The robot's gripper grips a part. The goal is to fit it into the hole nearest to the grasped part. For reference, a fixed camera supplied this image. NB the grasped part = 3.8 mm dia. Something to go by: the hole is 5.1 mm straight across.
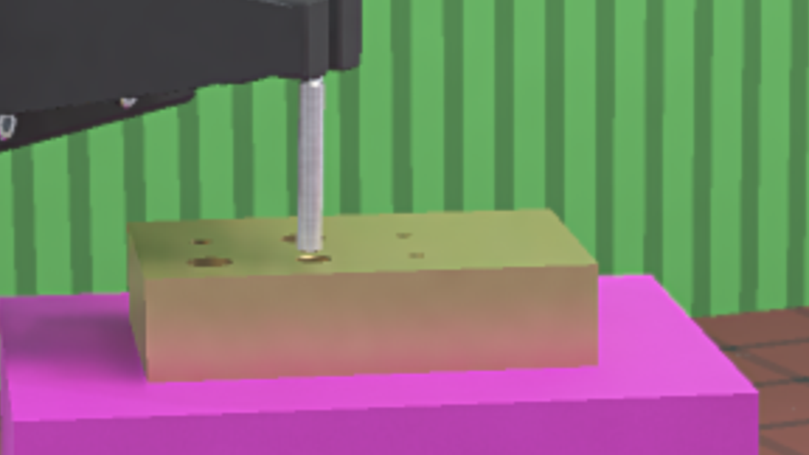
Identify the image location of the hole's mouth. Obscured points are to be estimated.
(313, 258)

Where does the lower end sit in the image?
(309, 250)

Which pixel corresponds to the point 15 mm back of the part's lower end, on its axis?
(310, 152)

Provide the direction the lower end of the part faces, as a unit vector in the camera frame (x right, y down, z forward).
[-0.03, 0.97, 0.25]

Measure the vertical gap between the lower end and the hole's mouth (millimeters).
1.5

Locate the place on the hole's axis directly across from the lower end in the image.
(313, 248)

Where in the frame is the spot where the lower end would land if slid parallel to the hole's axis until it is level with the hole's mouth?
(309, 260)
